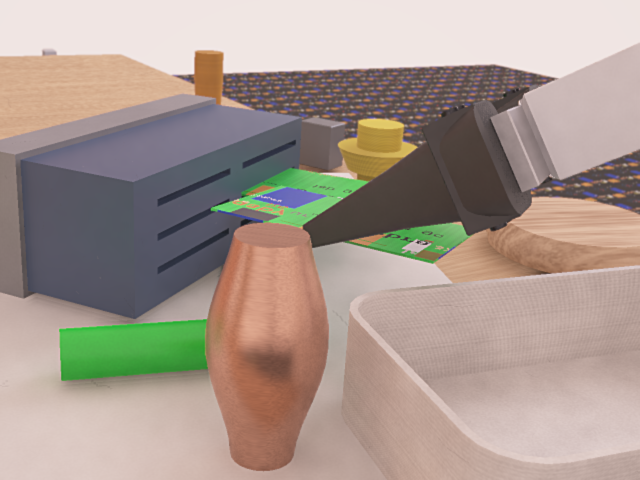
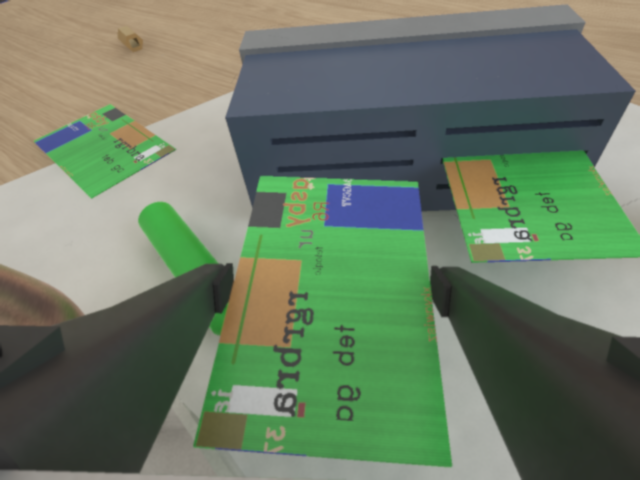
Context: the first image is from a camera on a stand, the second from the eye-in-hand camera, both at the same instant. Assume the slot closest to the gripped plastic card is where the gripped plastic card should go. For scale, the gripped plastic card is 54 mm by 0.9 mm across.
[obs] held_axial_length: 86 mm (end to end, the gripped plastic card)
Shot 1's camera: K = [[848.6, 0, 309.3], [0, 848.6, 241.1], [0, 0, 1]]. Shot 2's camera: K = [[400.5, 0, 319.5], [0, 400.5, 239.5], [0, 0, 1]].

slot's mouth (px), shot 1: (196, 186)
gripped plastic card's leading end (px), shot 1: (248, 197)
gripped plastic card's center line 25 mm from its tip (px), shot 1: (304, 209)
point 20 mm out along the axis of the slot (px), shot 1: (239, 194)
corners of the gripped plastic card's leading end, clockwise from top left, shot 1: (212, 207), (279, 186), (279, 188), (212, 209)
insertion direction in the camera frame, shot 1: [-0.91, -0.19, 0.37]
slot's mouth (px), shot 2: (342, 137)
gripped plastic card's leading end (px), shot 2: (338, 179)
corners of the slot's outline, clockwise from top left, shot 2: (270, 138), (416, 130), (416, 136), (271, 145)
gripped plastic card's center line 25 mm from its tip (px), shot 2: (334, 234)
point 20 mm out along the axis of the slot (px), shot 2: (343, 171)
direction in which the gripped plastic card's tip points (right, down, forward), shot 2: [0.07, -0.77, 0.64]
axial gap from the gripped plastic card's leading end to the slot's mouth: 0.0247 m
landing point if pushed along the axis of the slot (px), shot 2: (338, 137)
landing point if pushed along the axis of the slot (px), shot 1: (194, 186)
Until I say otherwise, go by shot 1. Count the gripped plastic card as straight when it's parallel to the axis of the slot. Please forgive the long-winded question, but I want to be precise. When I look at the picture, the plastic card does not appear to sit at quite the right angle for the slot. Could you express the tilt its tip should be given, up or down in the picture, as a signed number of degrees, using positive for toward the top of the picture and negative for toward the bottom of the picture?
-2°
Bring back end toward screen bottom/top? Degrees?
Toward screen top, 2°
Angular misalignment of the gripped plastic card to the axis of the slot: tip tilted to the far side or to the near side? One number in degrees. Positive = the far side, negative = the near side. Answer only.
2
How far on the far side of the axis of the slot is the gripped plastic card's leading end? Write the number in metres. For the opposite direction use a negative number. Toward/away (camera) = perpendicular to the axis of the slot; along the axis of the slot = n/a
-0.0017
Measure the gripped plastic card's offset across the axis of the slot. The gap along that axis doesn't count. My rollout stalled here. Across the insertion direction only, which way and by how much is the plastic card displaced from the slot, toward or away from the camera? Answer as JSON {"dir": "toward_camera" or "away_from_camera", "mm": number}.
{"dir": "toward_camera", "mm": 1.7}
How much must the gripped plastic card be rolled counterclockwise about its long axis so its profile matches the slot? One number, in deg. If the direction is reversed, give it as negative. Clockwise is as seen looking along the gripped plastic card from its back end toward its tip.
4
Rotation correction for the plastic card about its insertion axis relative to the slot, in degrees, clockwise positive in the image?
-4
